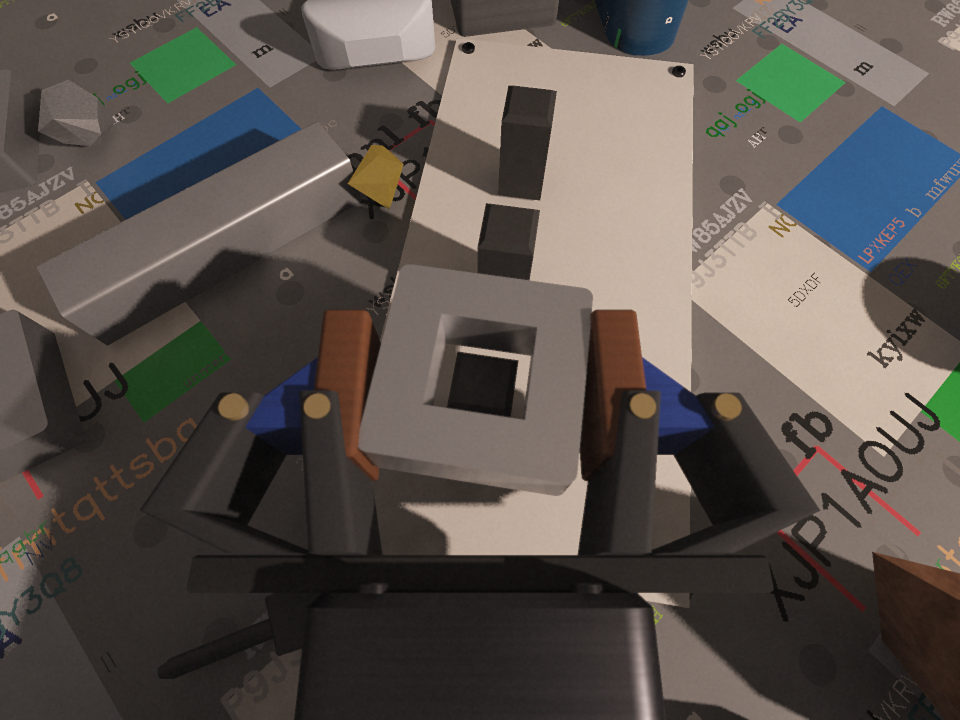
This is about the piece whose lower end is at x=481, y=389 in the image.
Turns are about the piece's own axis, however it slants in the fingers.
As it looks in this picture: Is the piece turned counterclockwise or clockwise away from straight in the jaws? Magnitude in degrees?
clockwise, 9°

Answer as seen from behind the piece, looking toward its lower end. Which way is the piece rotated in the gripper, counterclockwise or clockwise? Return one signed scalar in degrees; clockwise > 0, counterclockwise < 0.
+9

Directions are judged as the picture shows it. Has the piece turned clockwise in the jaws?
yes
